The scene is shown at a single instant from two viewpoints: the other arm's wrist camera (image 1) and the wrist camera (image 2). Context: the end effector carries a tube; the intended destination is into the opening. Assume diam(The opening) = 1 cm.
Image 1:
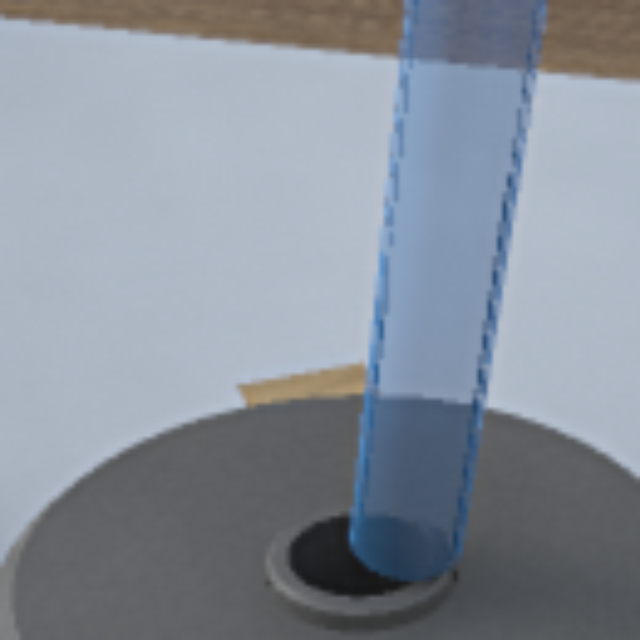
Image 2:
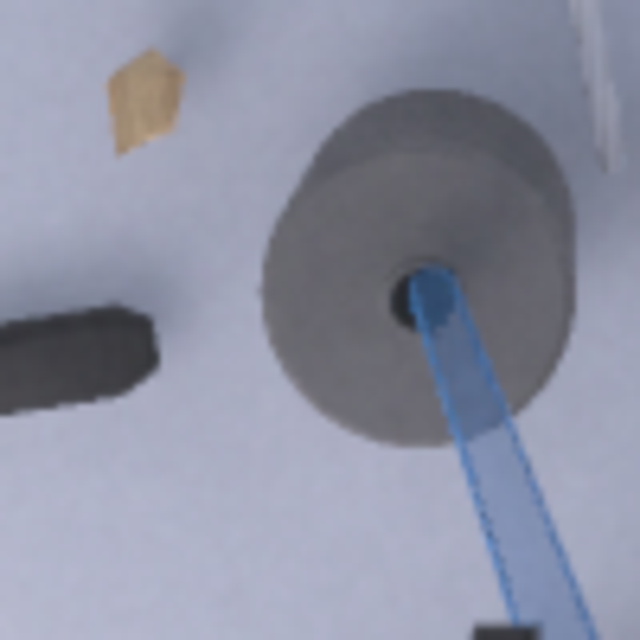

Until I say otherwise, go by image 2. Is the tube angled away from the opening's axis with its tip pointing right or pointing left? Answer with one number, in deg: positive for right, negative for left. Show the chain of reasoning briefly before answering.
Tip at (432, 288)
50 mm back along its center line: (486, 439)
If it were straight, that would be at (396, 440)
The difference has a component of 87.7 px right
At about 8.18 px/mm, that's 87.7 / 8.18 = 10.7 mm
Its back end leans asin(10.7 / 50) = 12° that way, so its tip points left
Final answer: -12

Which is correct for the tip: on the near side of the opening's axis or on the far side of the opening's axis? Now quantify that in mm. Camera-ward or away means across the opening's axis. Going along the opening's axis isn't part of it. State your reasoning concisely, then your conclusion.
Image 2: tip at (432, 288), opening at (421, 301)
Image 1: tip at (406, 539), opening at (361, 554)
Let g be the gap along the axis, d the offset away from image 2's camera, and s the offset to the right in image 2
s ≈ 1.2 mm
In image 2 it looks -2.2 mm out along the axis: 0.37 g + 0.93 d - 0.01 s = -2.2
In image 1 it looks 0.9 mm out along the axis: 0.83 g - 0.14 d - 0.54 s = 0.9
Solving: g = 1.4 mm, d = -2.9 mm
Final answer: 2.9 mm to the near side
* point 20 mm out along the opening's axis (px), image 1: (353, 286)
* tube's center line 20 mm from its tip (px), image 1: (437, 305)
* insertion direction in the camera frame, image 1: [0.02, 0.77, 0.64]
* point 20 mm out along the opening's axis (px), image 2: (408, 354)
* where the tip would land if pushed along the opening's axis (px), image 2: (433, 285)
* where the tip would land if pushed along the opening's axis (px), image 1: (406, 556)
